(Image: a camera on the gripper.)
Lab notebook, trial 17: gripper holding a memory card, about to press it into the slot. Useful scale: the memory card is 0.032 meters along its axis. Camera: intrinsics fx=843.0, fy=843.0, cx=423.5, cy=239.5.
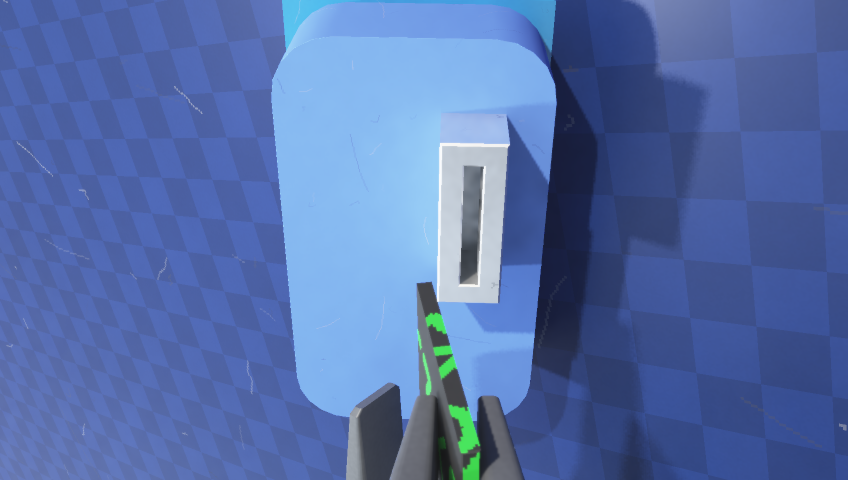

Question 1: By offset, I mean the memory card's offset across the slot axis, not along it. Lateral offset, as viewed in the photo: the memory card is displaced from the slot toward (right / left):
Left

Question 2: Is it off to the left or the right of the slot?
left

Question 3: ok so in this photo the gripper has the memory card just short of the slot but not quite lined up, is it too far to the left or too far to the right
too far to the left

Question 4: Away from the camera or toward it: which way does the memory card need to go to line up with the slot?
away

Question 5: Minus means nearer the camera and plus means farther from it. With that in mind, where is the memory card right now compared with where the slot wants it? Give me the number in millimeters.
-3.5 mm

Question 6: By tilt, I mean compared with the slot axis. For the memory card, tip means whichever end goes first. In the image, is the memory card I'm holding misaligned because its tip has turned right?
No
